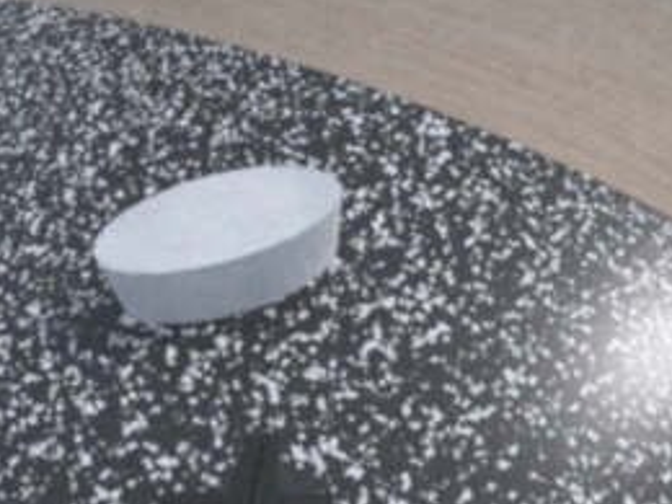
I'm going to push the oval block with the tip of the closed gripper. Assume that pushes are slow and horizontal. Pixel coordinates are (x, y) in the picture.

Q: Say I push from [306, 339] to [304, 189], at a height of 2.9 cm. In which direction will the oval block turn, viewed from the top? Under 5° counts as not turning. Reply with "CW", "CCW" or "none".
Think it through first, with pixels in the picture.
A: In the picture, it goes mostly up.
The center of mass is at [223, 246]. Projected to the push's height, it's at [221, 236].
The push's line passes right of the center of mass.
Pushing up, right of the center of mass, turns it counterclockwise.
Answer: CCW
